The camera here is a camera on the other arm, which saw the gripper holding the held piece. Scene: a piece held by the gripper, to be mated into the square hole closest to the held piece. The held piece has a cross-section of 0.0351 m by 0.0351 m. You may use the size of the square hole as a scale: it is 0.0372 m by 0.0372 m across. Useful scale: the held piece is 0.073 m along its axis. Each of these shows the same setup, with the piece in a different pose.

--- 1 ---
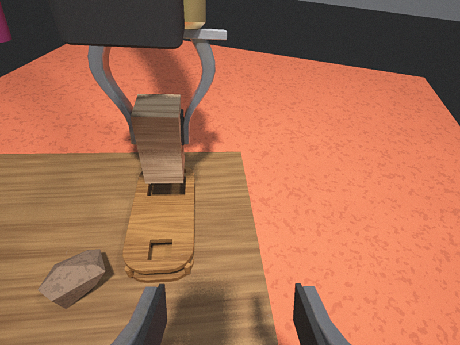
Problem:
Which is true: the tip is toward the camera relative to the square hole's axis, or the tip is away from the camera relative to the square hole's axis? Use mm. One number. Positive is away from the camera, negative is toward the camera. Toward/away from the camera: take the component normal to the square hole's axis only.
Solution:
0.0
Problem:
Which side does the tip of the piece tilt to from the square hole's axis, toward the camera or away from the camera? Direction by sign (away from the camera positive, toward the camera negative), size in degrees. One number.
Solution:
0
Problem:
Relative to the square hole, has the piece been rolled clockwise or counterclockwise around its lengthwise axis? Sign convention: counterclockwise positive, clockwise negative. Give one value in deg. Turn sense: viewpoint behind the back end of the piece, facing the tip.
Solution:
0
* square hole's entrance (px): [167, 181]
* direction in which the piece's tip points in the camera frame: [-0.07, 0.71, 0.70]

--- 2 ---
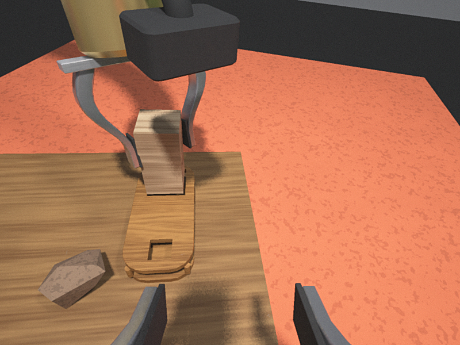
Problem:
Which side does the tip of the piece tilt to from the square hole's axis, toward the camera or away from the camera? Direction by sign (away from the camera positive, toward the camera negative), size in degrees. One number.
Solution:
0
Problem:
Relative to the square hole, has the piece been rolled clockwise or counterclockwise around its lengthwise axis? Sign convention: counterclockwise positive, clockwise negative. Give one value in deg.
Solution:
0
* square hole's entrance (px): [167, 181]
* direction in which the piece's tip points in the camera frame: [-0.07, 0.71, 0.70]

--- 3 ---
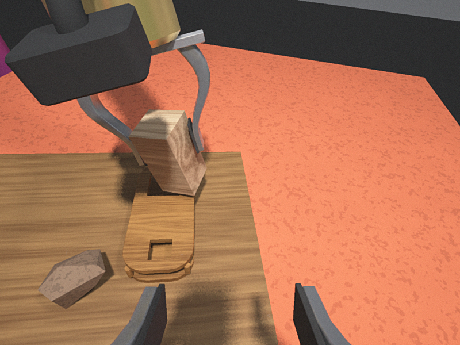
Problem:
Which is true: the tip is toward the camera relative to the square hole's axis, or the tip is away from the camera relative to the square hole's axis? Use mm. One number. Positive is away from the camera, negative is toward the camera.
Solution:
-6.0
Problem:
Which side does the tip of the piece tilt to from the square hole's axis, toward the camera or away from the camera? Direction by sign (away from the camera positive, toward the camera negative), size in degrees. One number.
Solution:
1
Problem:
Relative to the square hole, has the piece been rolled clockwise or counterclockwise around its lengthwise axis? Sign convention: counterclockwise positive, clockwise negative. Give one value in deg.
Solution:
-22
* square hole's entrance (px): [167, 181]
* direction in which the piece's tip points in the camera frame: [0.19, 0.64, 0.74]

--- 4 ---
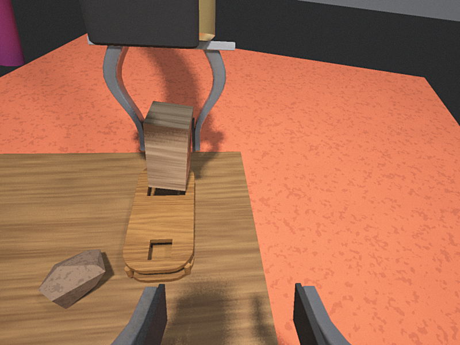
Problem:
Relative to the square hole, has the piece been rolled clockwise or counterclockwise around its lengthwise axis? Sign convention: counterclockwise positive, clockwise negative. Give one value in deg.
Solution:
-6
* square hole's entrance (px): [167, 181]
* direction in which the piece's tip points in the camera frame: [-0.15, 0.71, 0.69]

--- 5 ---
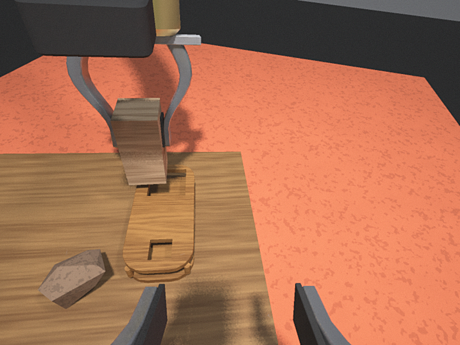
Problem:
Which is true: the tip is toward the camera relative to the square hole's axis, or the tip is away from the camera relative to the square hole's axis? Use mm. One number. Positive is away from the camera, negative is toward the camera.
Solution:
9.2
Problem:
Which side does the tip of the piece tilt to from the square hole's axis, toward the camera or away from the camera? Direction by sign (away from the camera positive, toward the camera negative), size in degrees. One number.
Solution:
0
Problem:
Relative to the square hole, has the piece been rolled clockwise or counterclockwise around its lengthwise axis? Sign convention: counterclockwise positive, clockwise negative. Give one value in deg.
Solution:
2
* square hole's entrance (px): [167, 181]
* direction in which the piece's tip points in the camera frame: [-0.07, 0.71, 0.70]
